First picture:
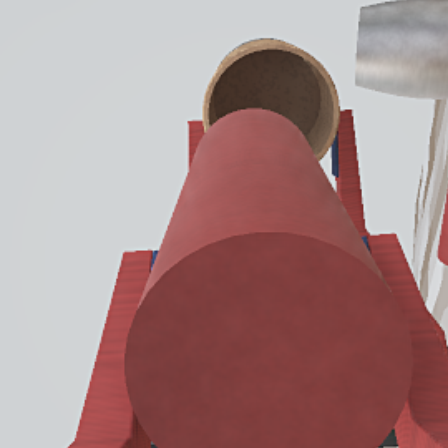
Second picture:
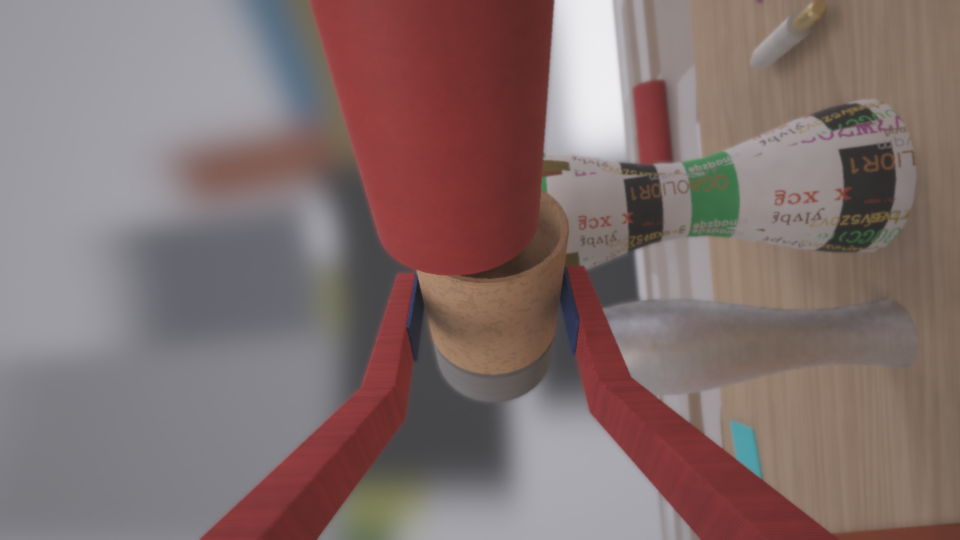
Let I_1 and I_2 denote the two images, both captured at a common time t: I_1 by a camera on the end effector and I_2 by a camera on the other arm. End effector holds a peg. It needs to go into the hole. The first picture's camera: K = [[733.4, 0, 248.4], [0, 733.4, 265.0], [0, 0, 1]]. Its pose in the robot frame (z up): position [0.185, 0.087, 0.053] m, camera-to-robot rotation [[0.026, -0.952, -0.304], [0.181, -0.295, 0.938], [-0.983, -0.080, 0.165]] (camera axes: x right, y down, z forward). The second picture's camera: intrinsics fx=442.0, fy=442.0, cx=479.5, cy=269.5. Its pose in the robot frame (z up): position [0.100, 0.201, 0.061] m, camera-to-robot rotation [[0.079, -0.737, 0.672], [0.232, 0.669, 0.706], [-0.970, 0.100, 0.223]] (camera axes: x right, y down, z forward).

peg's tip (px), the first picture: (253, 169)
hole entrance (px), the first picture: (271, 114)
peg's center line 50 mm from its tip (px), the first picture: (258, 229)
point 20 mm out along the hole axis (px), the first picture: (274, 126)
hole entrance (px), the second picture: (488, 223)
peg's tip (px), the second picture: (458, 215)
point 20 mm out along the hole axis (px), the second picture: (484, 134)
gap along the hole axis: 11.5 mm
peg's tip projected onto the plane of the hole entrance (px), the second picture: (463, 262)
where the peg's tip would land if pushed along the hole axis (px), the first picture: (252, 160)
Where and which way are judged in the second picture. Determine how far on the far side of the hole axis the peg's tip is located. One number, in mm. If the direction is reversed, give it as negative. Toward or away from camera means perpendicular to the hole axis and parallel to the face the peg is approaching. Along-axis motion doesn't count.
-10.1
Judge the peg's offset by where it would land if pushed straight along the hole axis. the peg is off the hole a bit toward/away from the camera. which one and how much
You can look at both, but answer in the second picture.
toward, 10.1 mm
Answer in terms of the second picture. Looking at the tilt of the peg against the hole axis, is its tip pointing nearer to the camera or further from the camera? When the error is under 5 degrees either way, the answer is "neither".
neither
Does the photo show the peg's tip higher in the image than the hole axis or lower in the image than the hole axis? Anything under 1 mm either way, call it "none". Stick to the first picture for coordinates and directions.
lower
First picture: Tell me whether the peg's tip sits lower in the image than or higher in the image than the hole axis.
lower
